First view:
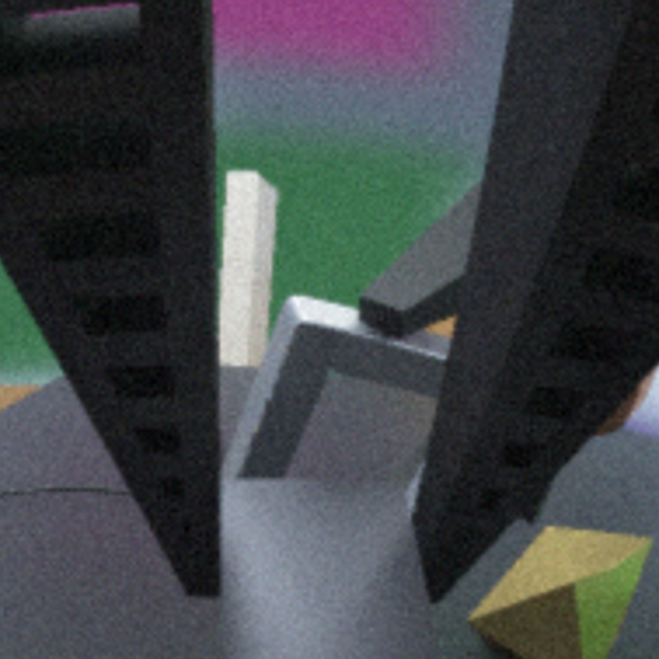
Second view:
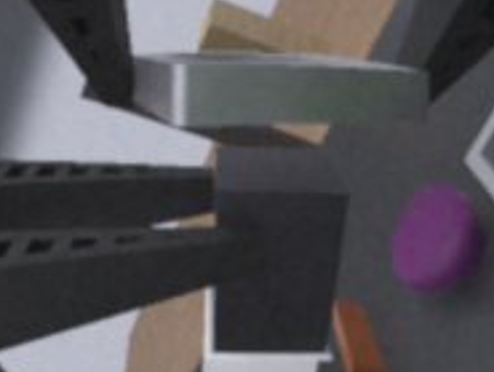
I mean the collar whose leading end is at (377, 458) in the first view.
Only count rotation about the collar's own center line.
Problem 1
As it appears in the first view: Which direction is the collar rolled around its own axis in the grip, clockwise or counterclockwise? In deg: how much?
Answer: 17° clockwise
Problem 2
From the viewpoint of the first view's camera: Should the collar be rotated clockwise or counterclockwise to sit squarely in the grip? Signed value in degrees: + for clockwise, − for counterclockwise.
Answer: -17
